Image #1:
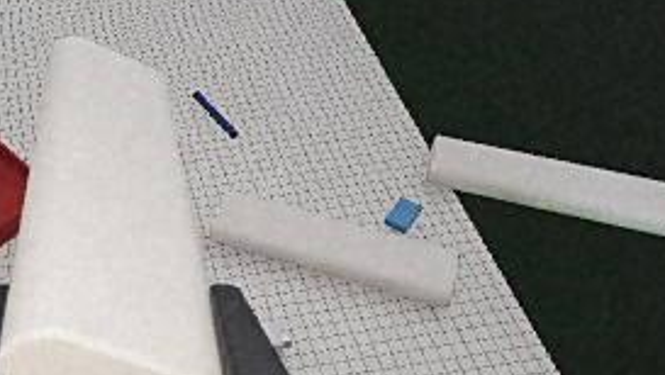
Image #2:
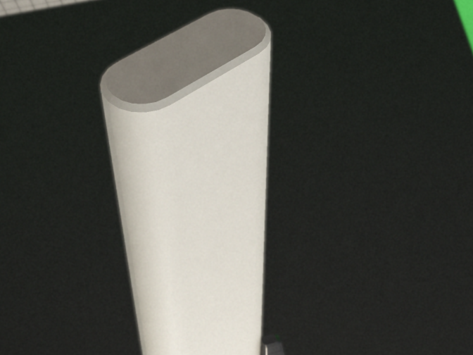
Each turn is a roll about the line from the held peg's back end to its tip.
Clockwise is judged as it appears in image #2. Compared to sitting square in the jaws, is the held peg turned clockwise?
No
